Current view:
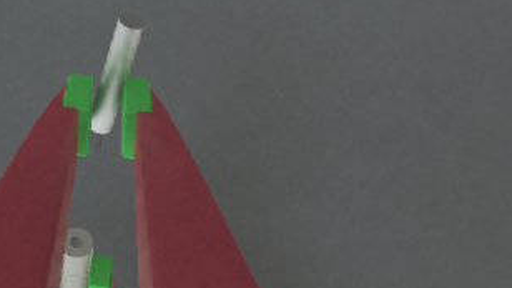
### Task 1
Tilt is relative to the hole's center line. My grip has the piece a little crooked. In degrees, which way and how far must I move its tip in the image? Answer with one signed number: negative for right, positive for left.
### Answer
-8.1°
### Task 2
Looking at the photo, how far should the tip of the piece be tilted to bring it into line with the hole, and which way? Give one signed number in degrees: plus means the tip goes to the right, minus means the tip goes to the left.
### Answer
8.1°
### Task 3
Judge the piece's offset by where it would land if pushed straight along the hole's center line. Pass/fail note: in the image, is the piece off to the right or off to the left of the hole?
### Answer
Off to the right
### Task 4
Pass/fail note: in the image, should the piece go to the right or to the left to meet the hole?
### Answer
To the left
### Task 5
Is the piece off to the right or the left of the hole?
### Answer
It's off to the right.
